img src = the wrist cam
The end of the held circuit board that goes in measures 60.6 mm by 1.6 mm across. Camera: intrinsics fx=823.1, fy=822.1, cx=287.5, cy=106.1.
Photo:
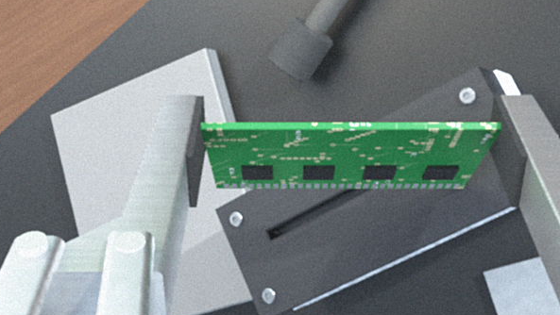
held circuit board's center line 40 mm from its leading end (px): (351, 126)
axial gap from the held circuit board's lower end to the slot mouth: 13.5 mm
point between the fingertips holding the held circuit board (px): (347, 120)
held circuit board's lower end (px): (339, 185)
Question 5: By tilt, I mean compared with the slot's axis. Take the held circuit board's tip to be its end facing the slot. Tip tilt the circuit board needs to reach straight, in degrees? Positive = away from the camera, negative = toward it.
-28°
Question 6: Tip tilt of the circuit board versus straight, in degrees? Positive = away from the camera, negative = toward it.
+28°
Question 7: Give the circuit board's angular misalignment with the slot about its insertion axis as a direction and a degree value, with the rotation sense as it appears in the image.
clockwise 22 deg
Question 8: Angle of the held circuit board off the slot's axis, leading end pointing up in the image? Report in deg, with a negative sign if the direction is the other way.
-16
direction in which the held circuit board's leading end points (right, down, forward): [0.00, 0.39, 0.92]
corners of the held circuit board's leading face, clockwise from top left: (220, 182), (458, 182), (458, 188), (220, 188)
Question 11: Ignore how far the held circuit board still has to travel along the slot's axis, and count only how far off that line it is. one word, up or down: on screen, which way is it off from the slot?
up
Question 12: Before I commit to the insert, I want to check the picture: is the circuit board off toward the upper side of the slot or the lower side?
It's off toward the upper side in the picture.
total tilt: 33 degrees
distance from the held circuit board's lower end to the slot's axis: 1.4 mm
